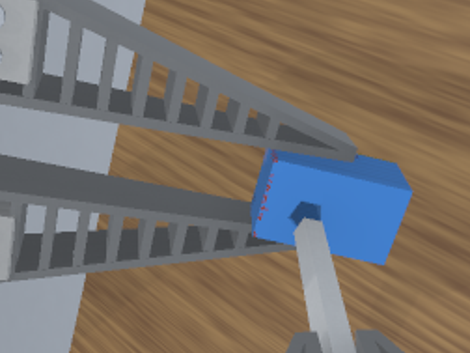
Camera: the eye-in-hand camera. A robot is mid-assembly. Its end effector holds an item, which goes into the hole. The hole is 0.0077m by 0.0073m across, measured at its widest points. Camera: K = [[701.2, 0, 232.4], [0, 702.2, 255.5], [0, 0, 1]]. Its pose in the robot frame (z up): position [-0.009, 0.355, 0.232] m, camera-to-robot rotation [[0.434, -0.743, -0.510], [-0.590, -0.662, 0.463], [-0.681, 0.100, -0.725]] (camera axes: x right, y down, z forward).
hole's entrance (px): x=307, y=216
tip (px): x=309, y=231
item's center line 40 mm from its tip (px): x=330, y=328
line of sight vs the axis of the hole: 26°
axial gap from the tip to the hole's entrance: 0.38 cm
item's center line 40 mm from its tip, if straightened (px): x=330, y=327
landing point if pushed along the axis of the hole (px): x=307, y=224
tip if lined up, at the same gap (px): x=308, y=223
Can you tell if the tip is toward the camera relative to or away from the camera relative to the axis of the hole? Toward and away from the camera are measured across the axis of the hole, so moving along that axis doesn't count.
away
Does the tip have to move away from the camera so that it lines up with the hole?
no
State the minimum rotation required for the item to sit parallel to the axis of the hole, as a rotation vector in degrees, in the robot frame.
[0, 0, 0]
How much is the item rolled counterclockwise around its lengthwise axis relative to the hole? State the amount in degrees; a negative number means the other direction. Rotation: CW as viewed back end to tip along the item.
0
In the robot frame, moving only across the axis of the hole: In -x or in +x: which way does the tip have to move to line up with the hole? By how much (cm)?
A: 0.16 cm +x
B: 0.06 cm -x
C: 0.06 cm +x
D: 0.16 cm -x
A
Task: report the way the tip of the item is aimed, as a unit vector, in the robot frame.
[-0.10, 0.72, -0.69]
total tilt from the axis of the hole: 0°
